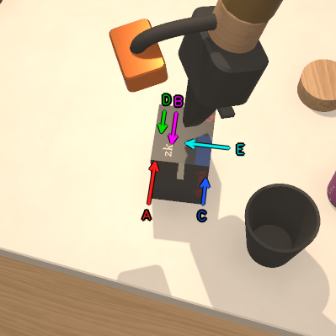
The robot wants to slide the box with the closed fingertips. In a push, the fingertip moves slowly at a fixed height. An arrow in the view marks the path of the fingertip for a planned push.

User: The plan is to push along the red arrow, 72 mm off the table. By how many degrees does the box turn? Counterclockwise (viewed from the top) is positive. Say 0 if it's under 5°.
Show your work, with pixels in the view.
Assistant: The push goes from [148, 203] to [155, 163].
In the view, it goes mostly up.
The center of mass is at [182, 156]. Projected to the push's height, it's at [183, 146].
The push's line passes left of the center of mass.
Pushing up, left of the center of mass, turns it clockwise.
Answer: -20
